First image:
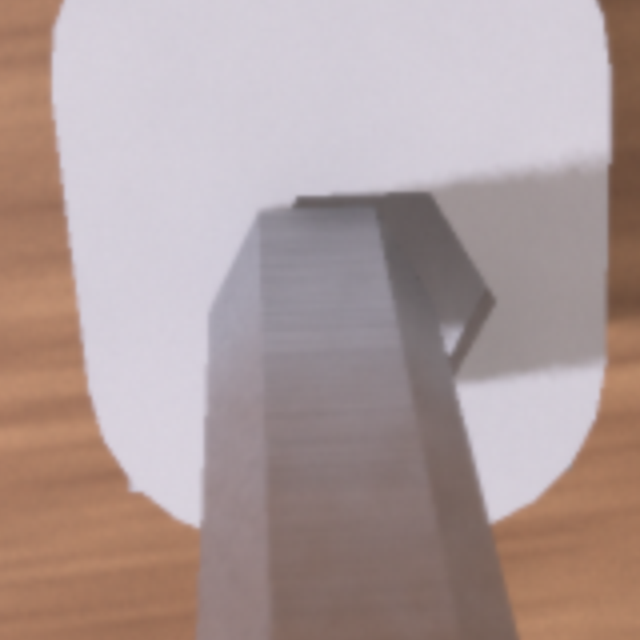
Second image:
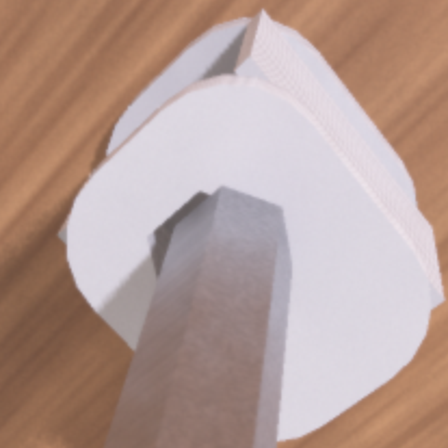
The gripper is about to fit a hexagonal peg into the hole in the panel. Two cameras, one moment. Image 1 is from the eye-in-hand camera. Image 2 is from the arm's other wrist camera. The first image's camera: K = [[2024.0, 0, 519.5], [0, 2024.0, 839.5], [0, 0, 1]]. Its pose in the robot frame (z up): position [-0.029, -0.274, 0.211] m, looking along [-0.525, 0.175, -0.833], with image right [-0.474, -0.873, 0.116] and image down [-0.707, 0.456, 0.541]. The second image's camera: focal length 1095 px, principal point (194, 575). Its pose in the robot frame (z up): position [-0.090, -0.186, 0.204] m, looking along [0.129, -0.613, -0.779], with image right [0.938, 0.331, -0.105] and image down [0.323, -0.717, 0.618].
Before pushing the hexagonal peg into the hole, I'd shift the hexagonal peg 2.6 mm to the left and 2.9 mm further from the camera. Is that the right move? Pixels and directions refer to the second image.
Yes. It's already straight, so go ahead.
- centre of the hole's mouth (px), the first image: (368, 306)
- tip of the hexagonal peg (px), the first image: (322, 306)
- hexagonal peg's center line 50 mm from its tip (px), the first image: (349, 558)
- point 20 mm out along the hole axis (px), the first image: (382, 391)
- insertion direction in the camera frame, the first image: [-0.12, -0.54, 0.83]
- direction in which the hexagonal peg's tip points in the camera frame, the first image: [-0.12, -0.54, 0.83]
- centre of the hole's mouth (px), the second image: (214, 260)
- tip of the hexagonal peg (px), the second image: (234, 246)
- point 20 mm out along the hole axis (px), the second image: (201, 316)
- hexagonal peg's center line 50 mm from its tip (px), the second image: (201, 410)
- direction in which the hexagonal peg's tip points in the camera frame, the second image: [0.11, -0.62, 0.78]
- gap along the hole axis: 0.2 mm
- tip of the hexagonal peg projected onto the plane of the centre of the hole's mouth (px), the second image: (234, 246)
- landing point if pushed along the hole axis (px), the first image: (322, 305)
